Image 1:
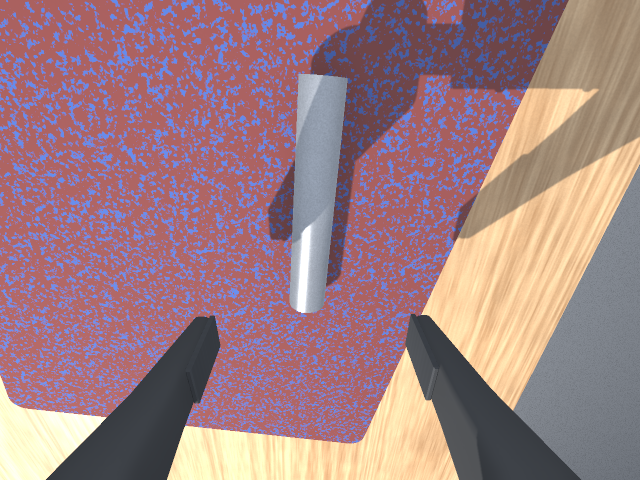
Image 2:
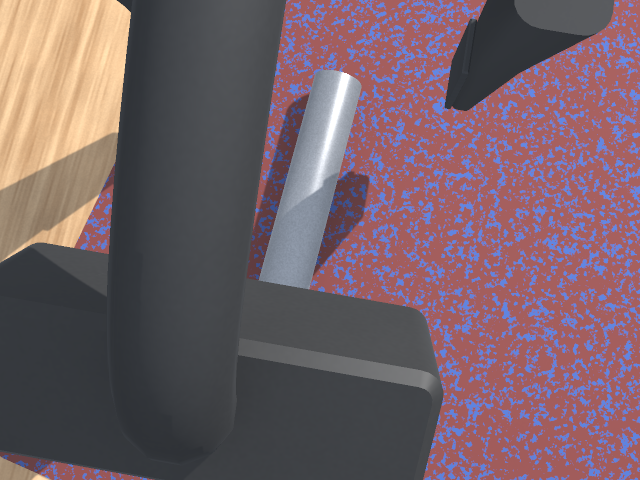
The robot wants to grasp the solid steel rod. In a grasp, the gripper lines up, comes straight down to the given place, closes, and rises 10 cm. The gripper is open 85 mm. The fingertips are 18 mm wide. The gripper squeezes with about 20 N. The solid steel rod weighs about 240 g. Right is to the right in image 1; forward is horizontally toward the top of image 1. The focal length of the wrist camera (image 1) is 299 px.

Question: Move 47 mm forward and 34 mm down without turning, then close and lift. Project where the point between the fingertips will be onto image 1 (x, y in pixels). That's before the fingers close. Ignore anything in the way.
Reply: [313, 203]

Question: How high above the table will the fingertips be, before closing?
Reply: 5 mm

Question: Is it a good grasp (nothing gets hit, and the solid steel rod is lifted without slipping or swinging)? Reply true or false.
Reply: true
